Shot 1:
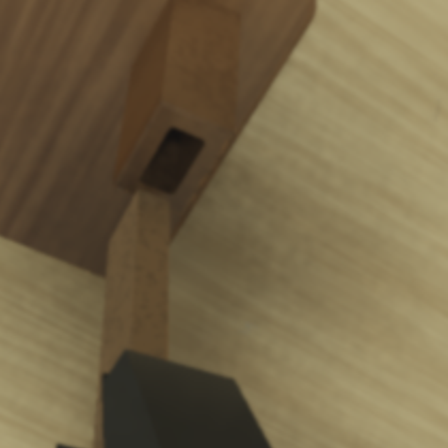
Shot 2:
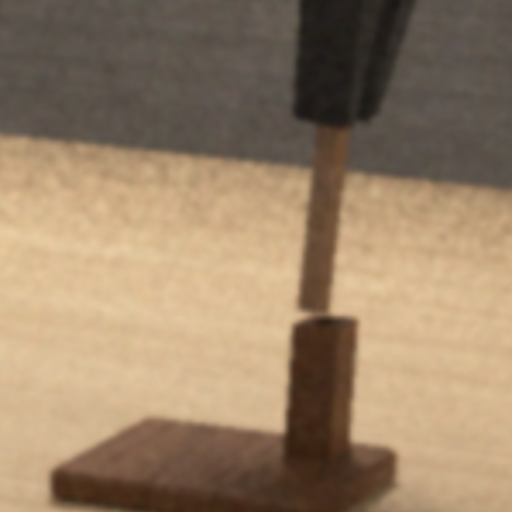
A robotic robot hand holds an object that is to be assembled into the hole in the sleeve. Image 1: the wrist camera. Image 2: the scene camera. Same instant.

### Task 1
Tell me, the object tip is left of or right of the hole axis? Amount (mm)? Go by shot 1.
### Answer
2.8 mm left

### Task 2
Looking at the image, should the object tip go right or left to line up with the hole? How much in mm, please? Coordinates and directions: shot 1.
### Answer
2.8 mm right

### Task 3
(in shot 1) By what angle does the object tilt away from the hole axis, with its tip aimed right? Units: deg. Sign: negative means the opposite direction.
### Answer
-3

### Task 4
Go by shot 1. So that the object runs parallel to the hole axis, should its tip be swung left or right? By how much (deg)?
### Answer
3° right

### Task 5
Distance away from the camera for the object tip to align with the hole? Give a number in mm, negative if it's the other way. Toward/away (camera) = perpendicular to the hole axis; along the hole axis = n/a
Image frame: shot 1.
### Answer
-6.7

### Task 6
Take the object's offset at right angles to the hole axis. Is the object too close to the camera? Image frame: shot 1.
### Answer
No.

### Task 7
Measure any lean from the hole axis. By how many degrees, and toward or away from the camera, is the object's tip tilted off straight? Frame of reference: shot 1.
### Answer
7 degrees, away from the camera.

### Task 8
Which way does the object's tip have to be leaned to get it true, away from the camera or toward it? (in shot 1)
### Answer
Toward

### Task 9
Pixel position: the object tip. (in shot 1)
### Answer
(139, 222)

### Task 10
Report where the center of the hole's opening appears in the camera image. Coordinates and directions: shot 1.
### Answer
(172, 161)

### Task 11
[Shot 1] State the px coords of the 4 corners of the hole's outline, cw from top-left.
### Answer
(170, 125), (207, 141), (173, 196), (137, 181)

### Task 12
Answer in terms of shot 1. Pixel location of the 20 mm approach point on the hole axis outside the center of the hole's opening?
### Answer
(158, 281)

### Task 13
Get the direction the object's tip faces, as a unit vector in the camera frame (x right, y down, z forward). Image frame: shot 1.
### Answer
[0.03, -0.59, 0.81]

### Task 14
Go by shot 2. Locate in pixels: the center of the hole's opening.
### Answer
(325, 320)

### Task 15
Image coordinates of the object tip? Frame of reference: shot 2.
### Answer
(313, 311)

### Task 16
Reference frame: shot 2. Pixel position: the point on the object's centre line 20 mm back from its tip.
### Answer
(325, 202)

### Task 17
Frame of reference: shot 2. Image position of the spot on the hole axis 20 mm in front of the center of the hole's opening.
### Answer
(333, 214)

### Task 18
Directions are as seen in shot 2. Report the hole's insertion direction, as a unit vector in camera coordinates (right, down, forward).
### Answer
[-0.01, 0.98, 0.22]

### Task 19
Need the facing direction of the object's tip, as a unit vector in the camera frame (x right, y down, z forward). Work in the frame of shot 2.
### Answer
[-0.08, 0.99, 0.11]

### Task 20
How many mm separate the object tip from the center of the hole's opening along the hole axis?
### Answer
2.8 mm

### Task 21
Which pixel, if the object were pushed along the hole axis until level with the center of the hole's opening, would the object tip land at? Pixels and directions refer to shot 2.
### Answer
(311, 326)

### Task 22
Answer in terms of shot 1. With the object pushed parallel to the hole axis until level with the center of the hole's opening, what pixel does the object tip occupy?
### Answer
(141, 206)
